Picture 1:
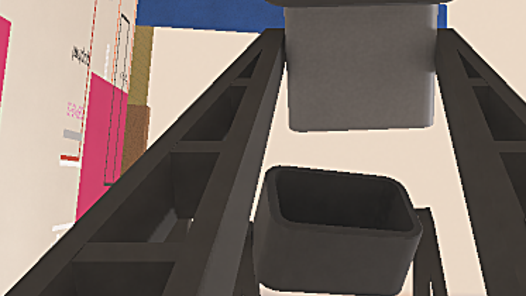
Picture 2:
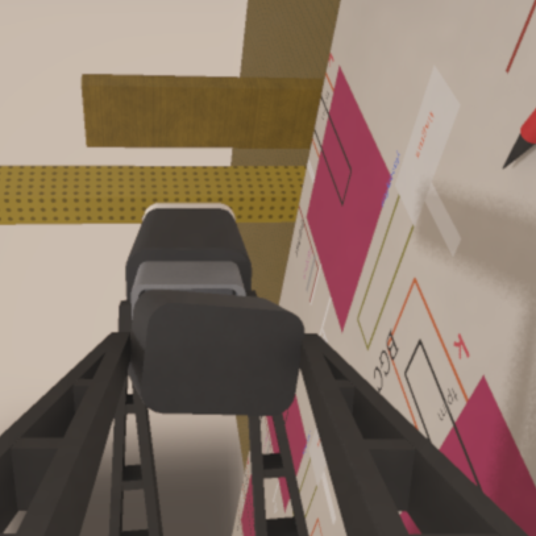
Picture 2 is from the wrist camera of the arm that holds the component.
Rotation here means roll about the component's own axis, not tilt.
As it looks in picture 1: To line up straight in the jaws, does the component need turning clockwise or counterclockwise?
clockwise
